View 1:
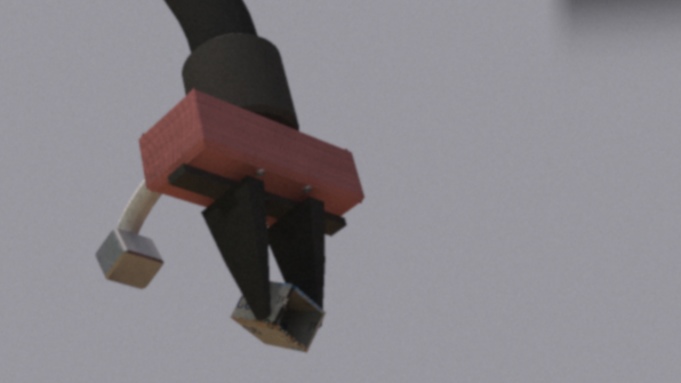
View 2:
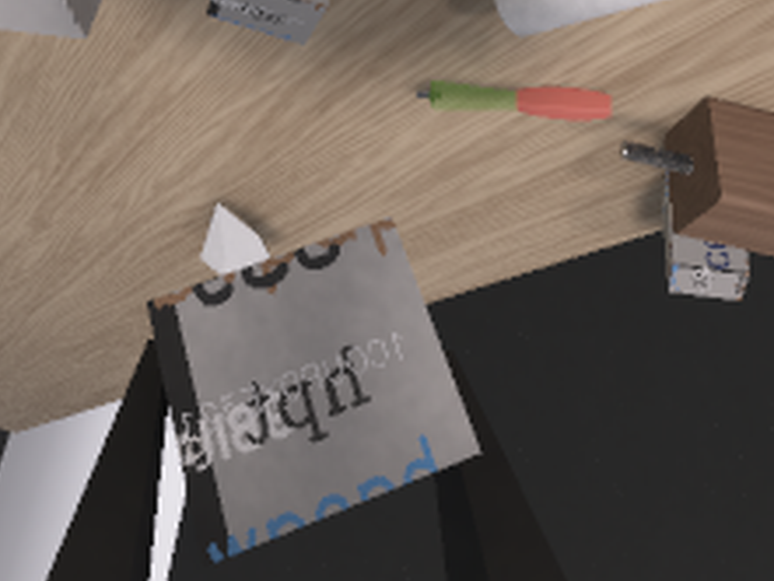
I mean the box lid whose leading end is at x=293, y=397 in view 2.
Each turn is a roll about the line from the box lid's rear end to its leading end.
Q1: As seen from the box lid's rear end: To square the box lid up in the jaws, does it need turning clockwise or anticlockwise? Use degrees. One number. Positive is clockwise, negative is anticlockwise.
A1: 20
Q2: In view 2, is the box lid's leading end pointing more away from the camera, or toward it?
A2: away
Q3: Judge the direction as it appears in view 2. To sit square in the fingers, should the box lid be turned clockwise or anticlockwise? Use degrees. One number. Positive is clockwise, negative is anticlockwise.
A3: 20
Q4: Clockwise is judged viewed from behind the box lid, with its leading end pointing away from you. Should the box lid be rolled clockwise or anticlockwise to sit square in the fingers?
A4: clockwise
